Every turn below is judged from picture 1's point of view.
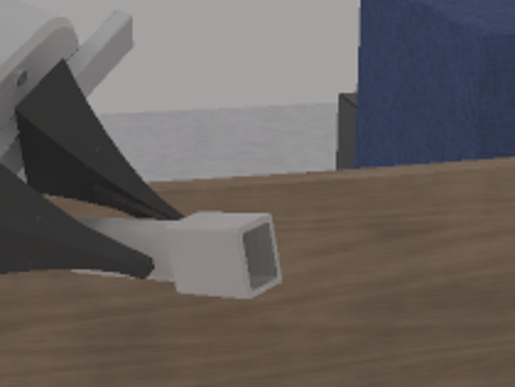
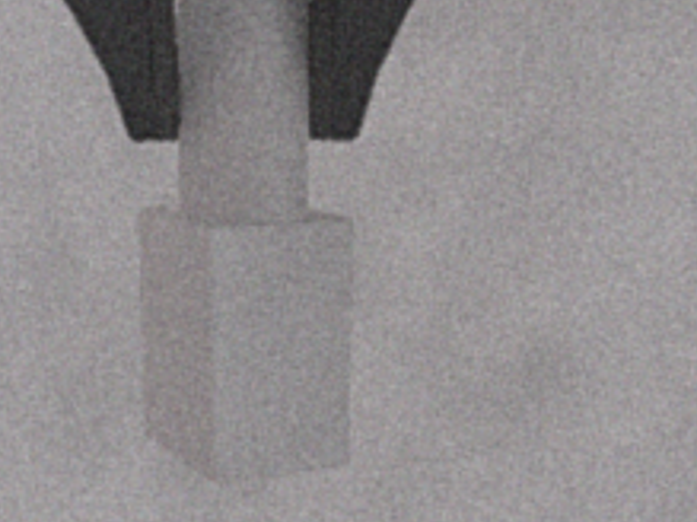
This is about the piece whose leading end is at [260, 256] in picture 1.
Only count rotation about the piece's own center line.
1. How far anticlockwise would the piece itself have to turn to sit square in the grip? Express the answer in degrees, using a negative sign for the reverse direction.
27
